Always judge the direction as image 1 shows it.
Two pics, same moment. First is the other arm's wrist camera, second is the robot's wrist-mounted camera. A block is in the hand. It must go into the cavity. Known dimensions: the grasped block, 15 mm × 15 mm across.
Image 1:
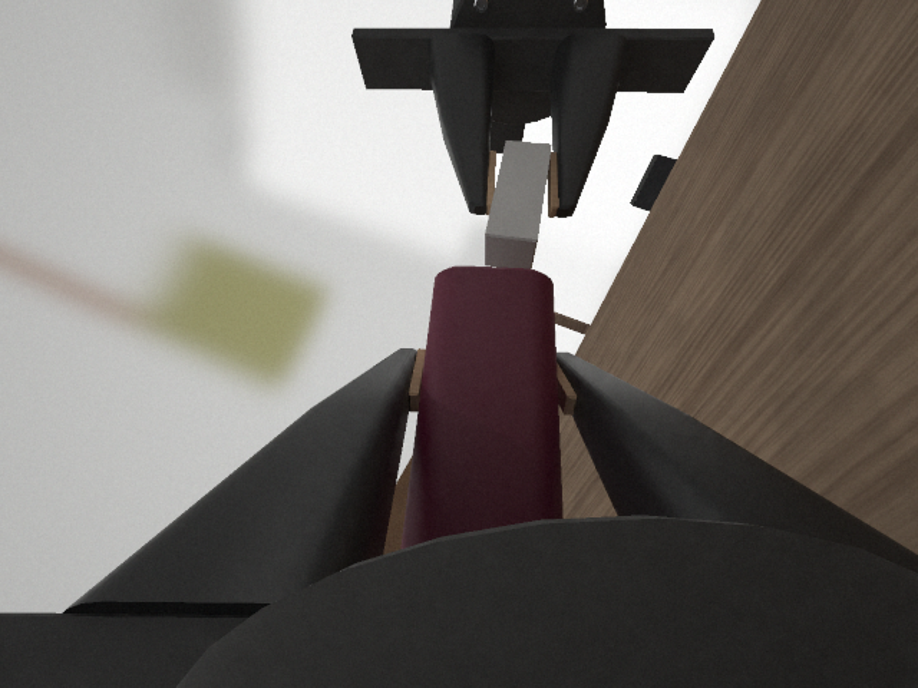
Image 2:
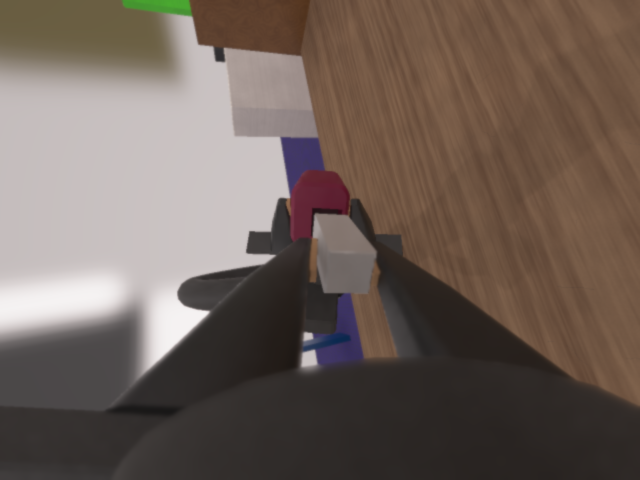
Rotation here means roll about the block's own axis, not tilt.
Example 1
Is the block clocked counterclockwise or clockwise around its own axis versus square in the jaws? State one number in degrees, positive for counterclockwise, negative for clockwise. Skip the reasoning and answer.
2
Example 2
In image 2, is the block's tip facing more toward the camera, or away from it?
away
